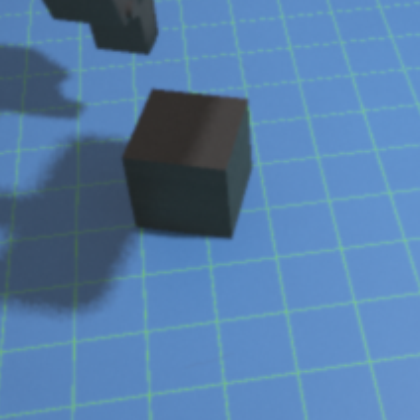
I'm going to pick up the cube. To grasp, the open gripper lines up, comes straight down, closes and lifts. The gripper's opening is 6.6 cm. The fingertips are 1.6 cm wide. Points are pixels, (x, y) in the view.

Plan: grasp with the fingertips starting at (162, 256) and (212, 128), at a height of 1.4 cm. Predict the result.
It's held firmly, and lifts cleanly.
